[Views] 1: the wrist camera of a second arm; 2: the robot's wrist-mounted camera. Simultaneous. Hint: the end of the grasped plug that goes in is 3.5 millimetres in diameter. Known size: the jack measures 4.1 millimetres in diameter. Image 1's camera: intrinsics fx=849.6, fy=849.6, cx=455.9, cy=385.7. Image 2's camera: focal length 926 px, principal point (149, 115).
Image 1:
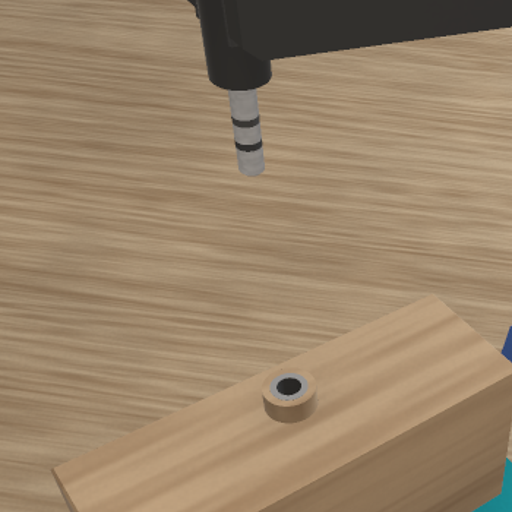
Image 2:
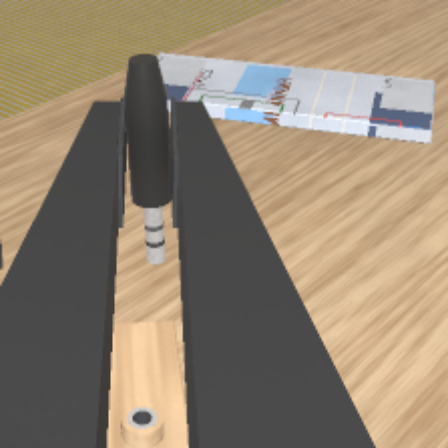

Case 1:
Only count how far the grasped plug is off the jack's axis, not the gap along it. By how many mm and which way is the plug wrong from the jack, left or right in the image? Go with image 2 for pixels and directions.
3.2 mm right

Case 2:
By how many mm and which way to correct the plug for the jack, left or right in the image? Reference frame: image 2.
3.2 mm left

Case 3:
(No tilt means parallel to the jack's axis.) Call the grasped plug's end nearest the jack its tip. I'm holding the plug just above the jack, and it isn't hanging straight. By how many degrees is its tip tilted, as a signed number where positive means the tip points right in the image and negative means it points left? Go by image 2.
3°

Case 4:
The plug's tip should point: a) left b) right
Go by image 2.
a
